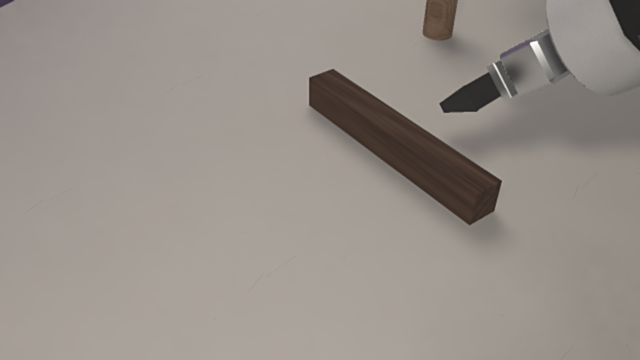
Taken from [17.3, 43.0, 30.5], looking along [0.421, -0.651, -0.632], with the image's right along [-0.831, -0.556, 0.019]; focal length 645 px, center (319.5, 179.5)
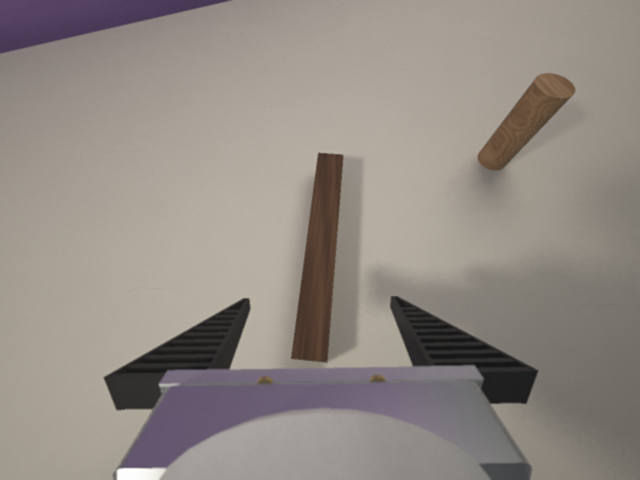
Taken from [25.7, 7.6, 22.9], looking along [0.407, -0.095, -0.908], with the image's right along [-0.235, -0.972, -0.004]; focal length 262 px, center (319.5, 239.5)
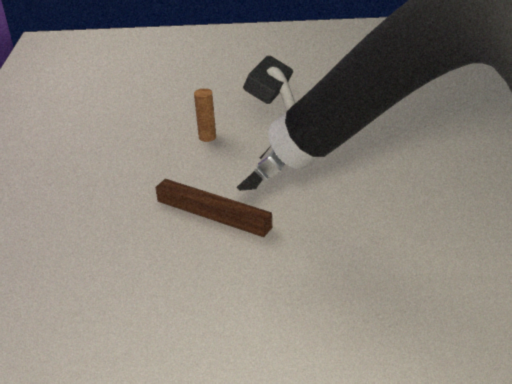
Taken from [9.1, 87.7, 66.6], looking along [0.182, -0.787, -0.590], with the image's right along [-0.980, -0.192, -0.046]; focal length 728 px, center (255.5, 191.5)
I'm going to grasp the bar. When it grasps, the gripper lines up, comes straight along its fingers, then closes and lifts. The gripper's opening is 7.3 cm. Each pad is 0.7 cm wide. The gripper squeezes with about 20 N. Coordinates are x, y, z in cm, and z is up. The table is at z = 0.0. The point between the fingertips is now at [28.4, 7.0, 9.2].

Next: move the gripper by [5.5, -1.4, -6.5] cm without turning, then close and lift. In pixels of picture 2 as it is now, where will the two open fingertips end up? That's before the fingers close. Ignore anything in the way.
[277, 250] and [364, 248]

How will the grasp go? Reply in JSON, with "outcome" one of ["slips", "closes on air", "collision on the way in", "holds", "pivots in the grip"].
{"outcome": "holds"}
